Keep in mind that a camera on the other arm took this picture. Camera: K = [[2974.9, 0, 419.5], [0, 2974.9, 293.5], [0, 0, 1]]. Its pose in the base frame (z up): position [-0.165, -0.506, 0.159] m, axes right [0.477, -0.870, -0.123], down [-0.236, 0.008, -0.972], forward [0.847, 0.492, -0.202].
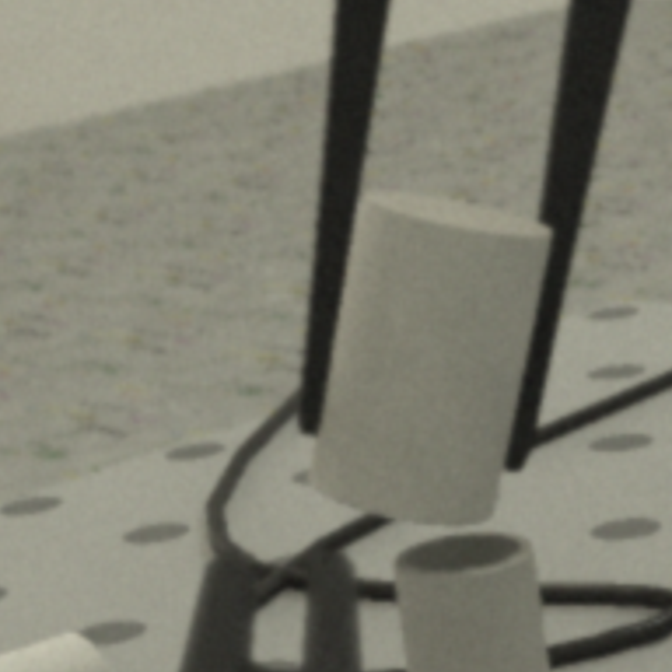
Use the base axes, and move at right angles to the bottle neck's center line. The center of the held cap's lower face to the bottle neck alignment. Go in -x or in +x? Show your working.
Move right ≈ 5.3 mm, along [0.51, -0.86, 0.00]
Move away from the camera ≈ -1.2 mm, along [0.86, 0.51, 0.00]
x: 5.3 × 0.51 + -1.2 × 0.86 = 1.7 mm
Final answer: +x
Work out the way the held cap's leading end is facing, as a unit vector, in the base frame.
[-0.18, 0.26, -0.95]
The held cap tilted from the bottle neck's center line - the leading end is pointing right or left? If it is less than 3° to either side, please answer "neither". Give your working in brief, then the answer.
Leading end at (400,497)
20 mm back along its center line: (441,295)
If it were straight, that would be at (374,294)
The difference has a component of 66.7 px right
At about 10.61 px/mm, that's 66.7 / 10.61 = 6.3 mm
Its upper end leans asin(6.3 / 20) = 18° that way, so its leading end points left
Final answer: Left
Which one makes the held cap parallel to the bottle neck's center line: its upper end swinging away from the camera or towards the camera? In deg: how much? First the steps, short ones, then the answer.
If it were straight, the held cap would be seen about 75° from end-on
It's seen about 77° from end-on
Its upper end leans 77 - 75 = 2° away from the camera, so its leading end points towards the camera
Final answer: Towards, 2°
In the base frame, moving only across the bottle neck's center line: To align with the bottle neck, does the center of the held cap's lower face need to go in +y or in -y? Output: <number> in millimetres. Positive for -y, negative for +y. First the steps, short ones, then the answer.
Move right ≈ 5.3 mm, along [0.51, -0.86, 0.00]
Move away from the camera ≈ -1.2 mm, along [0.86, 0.51, 0.00]
y: 5.3 × -0.86 + -1.2 × 0.51 = -5.2 mm
Final answer: 5.2
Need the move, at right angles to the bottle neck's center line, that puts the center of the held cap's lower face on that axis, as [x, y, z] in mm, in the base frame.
[1.6, -5.1, 0.0]
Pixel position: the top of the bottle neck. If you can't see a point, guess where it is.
(463,552)
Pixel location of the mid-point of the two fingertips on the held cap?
(411,450)
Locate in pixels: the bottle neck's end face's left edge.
(392,561)
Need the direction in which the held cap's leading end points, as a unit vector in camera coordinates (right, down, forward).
[-0.19, 0.97, 0.16]
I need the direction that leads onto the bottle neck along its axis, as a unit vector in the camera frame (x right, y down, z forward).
[0.12, 0.97, 0.20]
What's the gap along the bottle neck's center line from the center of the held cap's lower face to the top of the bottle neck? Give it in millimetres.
5.8 mm
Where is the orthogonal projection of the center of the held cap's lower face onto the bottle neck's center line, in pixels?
(455,494)
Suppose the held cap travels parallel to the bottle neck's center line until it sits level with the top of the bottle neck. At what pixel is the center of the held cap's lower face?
(408,556)
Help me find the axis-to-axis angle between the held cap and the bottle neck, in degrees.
18°
